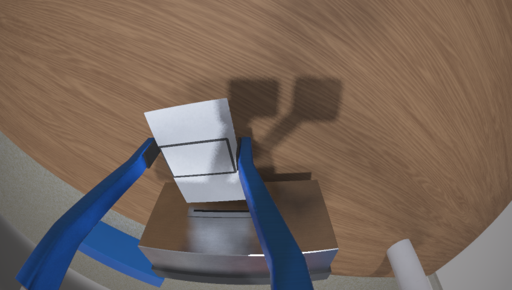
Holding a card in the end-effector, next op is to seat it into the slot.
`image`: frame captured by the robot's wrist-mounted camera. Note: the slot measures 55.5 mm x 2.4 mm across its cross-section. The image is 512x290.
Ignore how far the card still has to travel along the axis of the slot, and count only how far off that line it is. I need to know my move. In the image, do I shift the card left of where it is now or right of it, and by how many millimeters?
Right of it, 5 mm
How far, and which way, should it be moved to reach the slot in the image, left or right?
5 mm right
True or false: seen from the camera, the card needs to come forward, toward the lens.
True
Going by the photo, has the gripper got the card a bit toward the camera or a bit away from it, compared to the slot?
A bit away from the camera, 8 mm.
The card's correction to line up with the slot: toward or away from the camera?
Toward
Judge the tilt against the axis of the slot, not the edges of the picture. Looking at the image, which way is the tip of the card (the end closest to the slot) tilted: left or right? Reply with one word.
right
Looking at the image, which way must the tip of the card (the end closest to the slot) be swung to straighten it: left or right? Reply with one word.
left
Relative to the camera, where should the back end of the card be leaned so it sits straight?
Away from the camera
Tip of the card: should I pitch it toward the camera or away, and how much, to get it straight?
Toward, 2°
